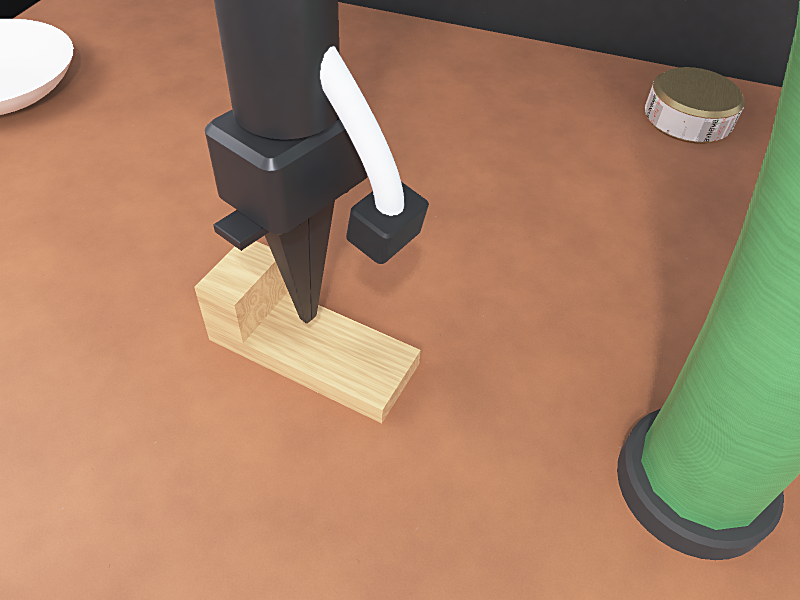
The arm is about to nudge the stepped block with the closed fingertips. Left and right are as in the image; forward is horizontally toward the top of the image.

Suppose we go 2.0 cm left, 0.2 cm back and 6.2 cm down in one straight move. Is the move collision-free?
No
